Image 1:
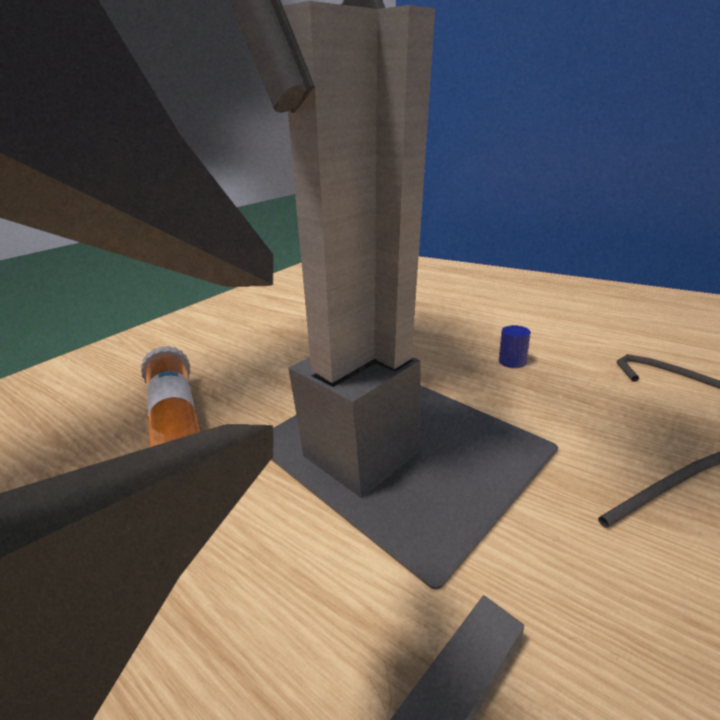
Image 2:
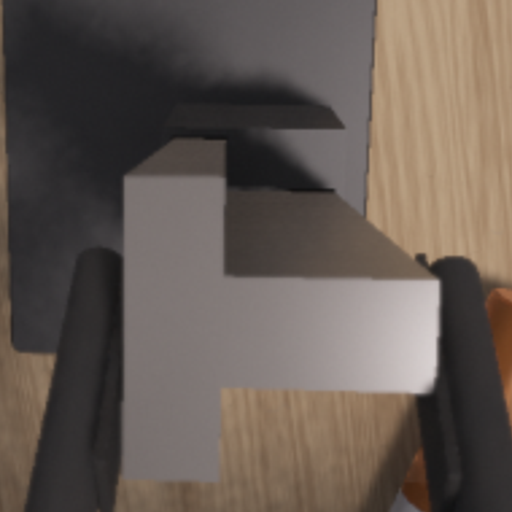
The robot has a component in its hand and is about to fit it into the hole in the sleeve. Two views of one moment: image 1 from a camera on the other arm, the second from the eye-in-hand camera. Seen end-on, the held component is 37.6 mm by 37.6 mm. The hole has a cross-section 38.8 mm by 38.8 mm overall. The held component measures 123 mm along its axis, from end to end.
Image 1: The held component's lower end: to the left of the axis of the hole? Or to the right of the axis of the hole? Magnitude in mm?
0 mm
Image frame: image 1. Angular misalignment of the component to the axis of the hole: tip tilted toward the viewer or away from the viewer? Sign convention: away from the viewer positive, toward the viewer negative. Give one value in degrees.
+5
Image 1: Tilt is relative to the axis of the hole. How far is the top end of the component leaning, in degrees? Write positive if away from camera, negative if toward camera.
-5°
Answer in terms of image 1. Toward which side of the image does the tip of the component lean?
Left
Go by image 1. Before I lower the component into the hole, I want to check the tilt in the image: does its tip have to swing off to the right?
Yes
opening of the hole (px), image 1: (353, 363)
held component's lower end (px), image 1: (353, 358)
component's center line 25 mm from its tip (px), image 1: (351, 308)
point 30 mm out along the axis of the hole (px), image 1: (348, 302)
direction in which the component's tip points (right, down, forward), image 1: [0.01, 0.84, 0.55]
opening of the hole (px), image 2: (251, 218)
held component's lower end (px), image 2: (253, 220)
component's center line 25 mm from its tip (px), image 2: (256, 233)
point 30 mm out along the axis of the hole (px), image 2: (252, 248)
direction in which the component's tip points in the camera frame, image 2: [0.06, -0.13, 0.99]
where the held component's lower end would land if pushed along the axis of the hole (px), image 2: (253, 217)
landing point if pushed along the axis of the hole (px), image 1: (353, 364)
